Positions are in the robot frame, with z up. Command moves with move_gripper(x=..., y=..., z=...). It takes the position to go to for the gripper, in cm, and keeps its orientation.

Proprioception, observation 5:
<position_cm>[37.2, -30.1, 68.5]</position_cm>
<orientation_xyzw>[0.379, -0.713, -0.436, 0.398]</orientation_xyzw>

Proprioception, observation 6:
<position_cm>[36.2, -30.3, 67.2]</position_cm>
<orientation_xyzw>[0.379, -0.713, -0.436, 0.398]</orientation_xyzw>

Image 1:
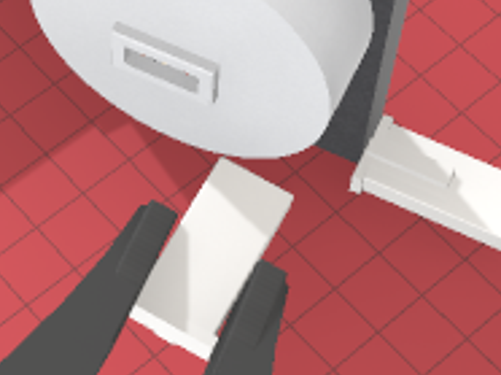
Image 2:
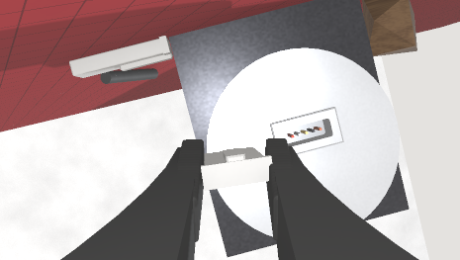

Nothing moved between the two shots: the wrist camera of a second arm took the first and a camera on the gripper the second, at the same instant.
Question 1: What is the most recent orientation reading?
[0.379, -0.713, -0.436, 0.398]
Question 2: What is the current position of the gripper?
[36.2, -30.3, 67.2]
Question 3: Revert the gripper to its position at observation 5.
move_gripper(x=37.2, y=-30.1, z=68.5)
